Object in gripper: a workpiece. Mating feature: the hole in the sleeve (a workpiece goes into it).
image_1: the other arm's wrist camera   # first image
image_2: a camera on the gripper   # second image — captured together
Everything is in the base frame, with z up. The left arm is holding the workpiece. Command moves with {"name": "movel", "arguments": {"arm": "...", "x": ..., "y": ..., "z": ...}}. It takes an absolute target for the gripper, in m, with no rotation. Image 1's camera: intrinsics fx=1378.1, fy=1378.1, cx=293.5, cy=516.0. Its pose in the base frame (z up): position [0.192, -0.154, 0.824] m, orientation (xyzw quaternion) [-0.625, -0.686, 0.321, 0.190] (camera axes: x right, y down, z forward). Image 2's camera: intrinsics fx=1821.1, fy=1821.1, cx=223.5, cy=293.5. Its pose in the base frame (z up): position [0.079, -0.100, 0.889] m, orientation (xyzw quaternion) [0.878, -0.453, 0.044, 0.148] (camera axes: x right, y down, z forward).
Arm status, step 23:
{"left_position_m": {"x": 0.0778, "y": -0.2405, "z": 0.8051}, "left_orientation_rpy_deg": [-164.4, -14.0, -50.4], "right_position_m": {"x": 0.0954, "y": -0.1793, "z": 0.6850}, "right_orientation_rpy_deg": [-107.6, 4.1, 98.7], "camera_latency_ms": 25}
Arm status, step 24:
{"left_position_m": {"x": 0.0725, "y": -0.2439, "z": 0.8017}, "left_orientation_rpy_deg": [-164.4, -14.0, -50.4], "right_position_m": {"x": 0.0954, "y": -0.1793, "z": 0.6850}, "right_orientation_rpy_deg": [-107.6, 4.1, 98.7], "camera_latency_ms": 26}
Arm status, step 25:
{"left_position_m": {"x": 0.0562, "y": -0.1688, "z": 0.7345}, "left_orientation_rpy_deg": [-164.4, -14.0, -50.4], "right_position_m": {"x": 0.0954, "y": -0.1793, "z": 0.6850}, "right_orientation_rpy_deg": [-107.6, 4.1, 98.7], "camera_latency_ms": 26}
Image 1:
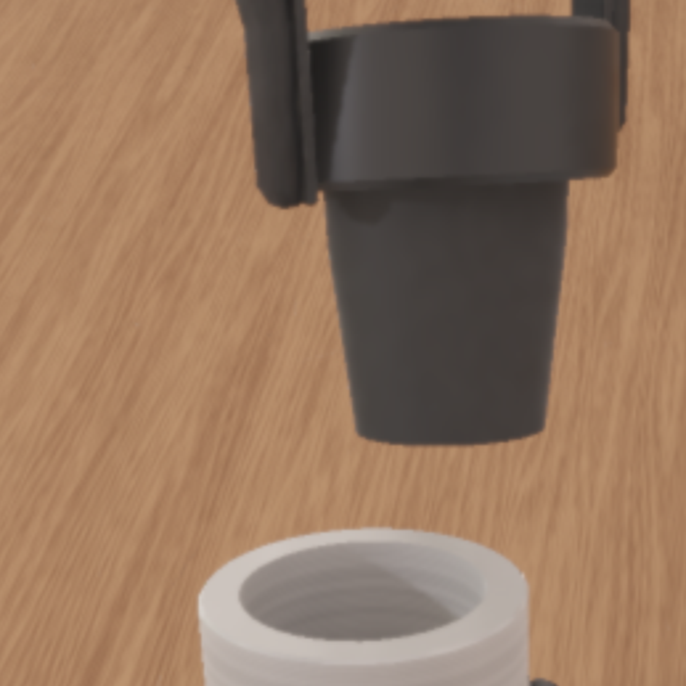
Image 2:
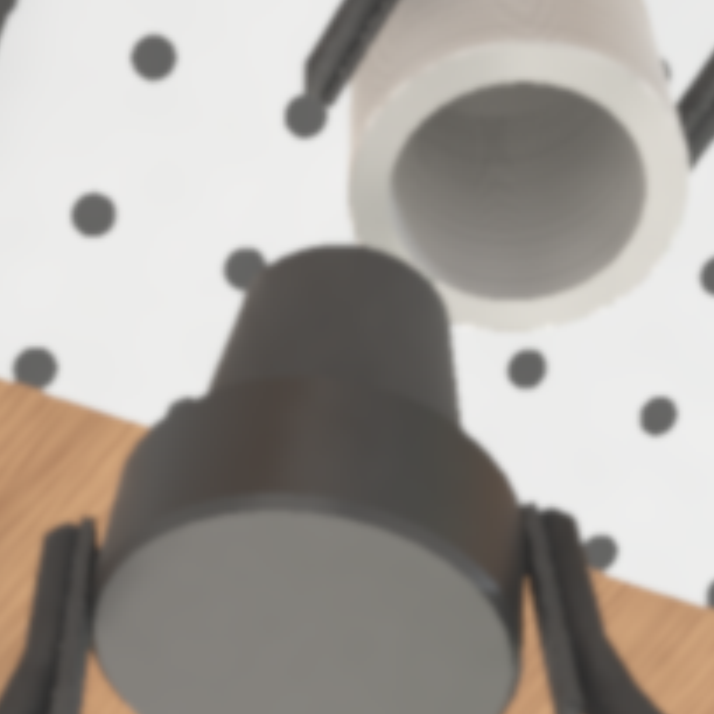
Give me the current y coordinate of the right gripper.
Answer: -0.1793
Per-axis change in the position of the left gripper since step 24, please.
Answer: {"x": -0.0163, "y": 0.0751, "z": -0.0672}
